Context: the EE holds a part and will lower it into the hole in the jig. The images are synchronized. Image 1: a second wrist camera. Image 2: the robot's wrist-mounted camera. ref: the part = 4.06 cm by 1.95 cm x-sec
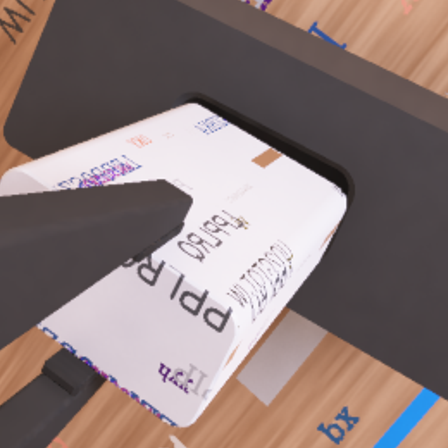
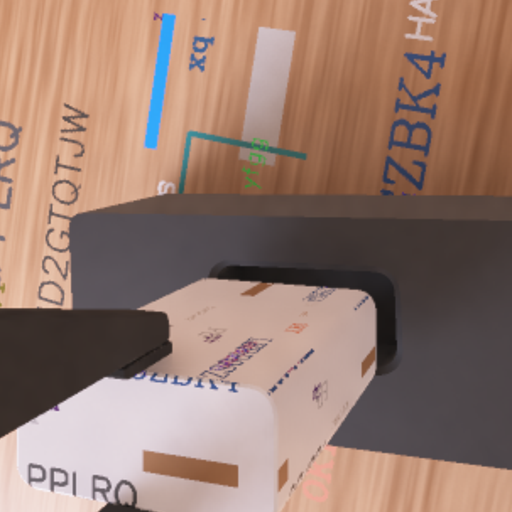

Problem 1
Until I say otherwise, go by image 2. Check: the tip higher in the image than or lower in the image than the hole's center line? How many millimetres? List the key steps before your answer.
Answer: Tip at (280, 329), hole at (300, 315)
Gap along the axis ≈ 8.8 mm
Pushed straight in, it lands at (293, 319)
Its miss has a component of 4.8 px toward the bottom of the picture
Scale that way ≈ 4.45 px/mm
Offset = 4.8 / 4.45 = 1.1 mm
Answer: 1.1 mm lower

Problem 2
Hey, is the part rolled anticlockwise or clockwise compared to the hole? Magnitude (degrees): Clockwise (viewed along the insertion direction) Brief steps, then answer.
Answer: Across its tip, its midline runs from (280, 372) to (280, 285)
Matched to the hole, that would run from (281, 372) to (279, 285)
So it's rolled about 2° clockwise
Answer: 2° clockwise

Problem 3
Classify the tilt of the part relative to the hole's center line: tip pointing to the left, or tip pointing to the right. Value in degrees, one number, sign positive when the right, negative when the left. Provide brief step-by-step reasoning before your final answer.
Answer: Tip at (280, 329)
50 mm back along its center line: (193, 397)
If it were straight, that would be at (178, 402)
The difference has a component of 15.2 px to the right
At about 5.62 px/mm, that's 15.2 / 5.62 = 2.7 mm
Its back end leans asin(2.7 / 50) = 3° that way, so its tip points to the left
Answer: -3

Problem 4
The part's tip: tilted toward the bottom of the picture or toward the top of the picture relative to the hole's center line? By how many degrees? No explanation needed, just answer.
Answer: 1° down

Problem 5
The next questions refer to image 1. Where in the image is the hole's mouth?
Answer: (248, 175)

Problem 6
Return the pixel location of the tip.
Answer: (246, 183)

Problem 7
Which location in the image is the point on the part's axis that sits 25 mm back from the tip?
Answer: (206, 212)

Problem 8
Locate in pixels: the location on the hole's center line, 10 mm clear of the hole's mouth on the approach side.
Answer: (236, 185)

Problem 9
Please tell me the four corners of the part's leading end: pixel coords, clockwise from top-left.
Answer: (186, 99), (350, 195), (310, 273), (151, 172)

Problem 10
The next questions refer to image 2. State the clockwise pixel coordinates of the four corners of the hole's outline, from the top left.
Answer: (212, 265), (392, 273), (396, 370), (216, 353)

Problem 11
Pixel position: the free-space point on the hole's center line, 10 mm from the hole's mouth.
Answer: (285, 326)

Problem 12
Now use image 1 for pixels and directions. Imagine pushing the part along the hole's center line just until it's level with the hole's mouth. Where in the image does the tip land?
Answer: (256, 175)
